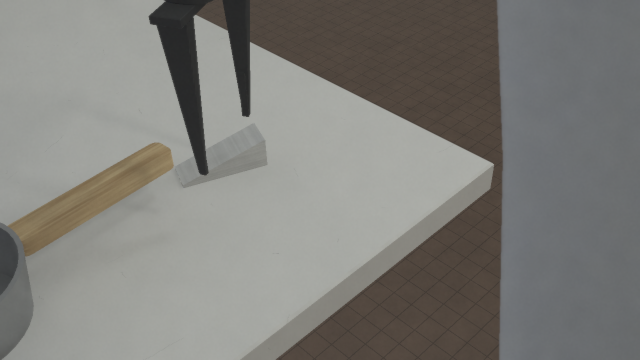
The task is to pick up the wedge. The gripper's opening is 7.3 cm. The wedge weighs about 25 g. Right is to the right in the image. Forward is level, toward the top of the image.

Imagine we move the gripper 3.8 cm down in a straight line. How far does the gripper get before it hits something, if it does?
About 2.6 cm
